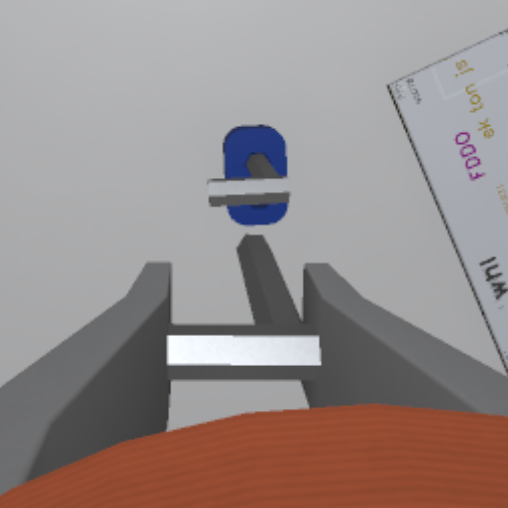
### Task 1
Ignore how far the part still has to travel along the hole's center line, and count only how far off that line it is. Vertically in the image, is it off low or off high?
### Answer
High
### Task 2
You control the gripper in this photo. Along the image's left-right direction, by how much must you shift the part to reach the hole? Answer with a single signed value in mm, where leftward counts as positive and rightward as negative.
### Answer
-9.9 mm
